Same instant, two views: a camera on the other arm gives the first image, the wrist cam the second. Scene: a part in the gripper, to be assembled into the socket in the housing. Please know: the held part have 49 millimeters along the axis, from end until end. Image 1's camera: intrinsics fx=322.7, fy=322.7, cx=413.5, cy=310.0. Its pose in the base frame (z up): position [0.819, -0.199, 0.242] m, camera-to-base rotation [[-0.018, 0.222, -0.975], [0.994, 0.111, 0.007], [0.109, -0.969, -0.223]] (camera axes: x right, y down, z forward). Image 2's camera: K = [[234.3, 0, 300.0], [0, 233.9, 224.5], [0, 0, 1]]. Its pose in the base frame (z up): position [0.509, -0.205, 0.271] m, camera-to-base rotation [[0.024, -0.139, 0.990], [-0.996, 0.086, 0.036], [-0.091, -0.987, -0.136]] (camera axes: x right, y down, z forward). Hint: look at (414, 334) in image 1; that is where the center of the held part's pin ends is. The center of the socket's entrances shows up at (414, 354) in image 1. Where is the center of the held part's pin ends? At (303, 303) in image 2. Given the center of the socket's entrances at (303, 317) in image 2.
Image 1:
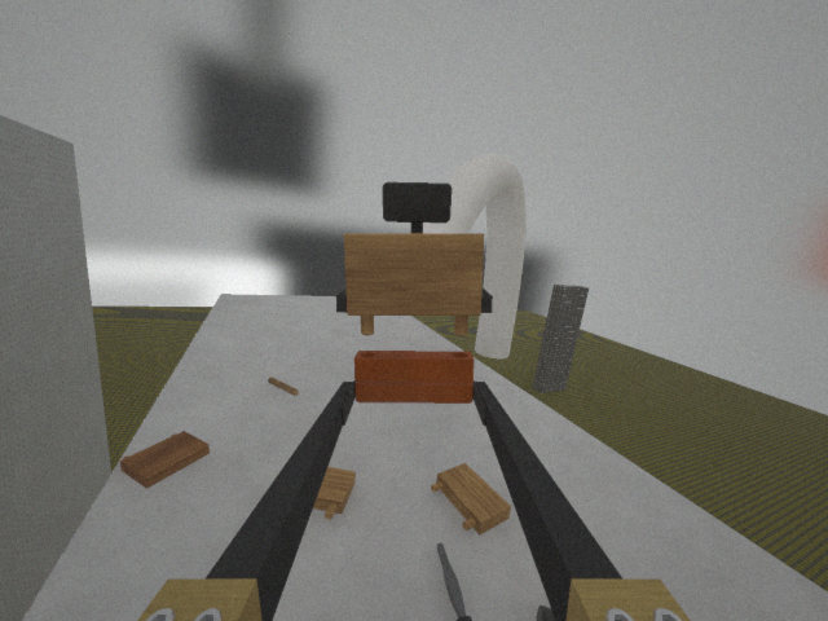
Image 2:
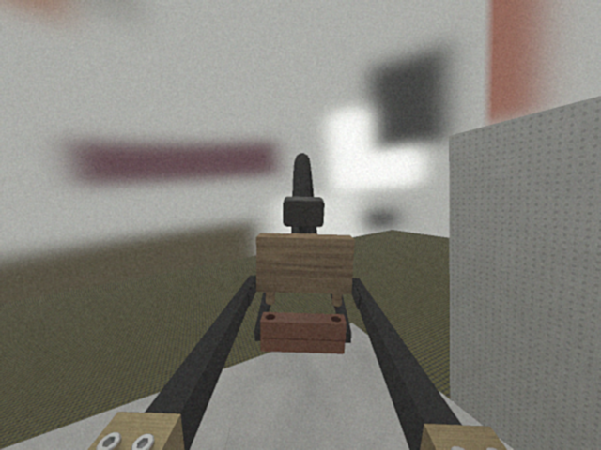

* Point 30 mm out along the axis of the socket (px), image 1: (414, 296)
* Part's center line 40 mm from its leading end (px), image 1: (414, 252)
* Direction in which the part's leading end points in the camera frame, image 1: [0.00, 0.98, 0.20]
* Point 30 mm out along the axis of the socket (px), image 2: (304, 277)
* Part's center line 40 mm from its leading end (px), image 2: (304, 248)
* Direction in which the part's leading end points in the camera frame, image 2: [-0.02, 0.99, 0.16]
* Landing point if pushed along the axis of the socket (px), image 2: (303, 317)
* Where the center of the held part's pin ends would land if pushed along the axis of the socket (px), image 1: (414, 354)
